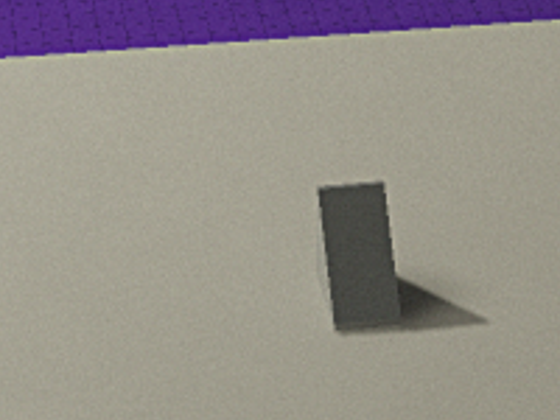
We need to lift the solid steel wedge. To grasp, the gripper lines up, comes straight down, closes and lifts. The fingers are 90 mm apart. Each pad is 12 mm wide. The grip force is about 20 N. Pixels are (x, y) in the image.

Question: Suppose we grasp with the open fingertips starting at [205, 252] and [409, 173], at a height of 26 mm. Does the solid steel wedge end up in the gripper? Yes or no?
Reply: No
